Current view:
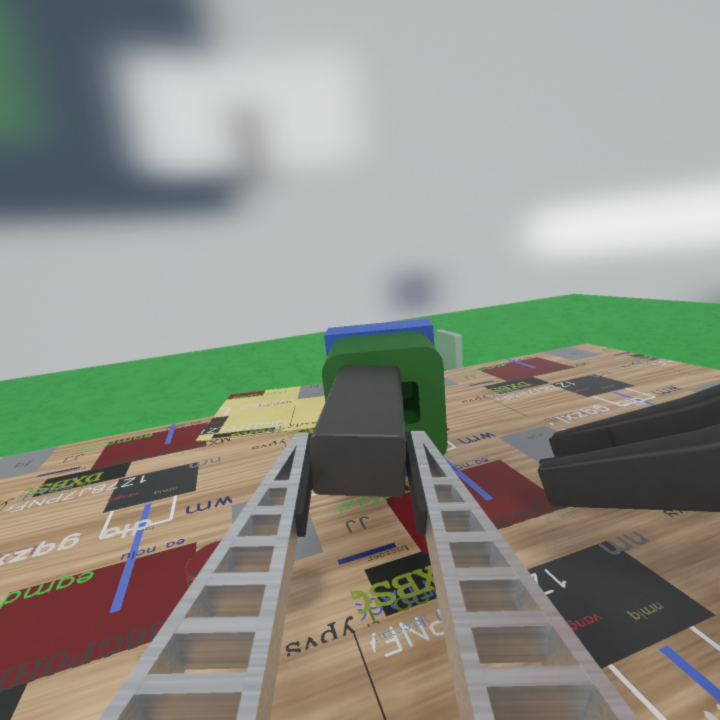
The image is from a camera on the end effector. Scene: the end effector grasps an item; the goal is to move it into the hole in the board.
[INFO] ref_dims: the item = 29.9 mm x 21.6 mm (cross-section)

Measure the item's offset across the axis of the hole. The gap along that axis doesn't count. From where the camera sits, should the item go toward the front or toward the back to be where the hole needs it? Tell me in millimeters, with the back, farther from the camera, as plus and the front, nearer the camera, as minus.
+11.6 mm
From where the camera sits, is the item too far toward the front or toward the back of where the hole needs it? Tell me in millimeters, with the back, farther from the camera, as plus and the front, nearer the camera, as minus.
-11.6 mm
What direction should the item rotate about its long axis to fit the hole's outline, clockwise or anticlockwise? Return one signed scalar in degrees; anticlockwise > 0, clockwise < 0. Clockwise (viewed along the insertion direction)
5
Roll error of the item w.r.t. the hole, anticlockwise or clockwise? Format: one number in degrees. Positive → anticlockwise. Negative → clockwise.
-5
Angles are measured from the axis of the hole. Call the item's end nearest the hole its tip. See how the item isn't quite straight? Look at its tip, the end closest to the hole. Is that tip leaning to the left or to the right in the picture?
Right
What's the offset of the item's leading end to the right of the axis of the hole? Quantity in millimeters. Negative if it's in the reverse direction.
-9.0
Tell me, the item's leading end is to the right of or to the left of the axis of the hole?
Left
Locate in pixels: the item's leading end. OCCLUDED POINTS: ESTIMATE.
(369, 385)
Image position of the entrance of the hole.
(388, 404)
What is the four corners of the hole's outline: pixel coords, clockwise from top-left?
(356, 386), (418, 380), (420, 423), (360, 428)
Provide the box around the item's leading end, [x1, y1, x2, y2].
[340, 365, 399, 405]
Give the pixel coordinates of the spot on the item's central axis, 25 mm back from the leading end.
(366, 404)
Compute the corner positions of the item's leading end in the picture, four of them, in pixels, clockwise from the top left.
(340, 365), (399, 366), (398, 405), (340, 405)
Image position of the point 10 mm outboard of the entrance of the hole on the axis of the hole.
(389, 412)
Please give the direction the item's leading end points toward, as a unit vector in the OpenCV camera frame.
[0.07, -0.26, 0.96]
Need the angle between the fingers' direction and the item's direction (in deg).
10°
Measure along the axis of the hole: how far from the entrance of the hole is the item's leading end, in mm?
2.4 mm
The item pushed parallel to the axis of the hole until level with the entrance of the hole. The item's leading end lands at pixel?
(369, 384)
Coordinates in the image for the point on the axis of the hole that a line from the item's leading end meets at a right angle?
(389, 406)
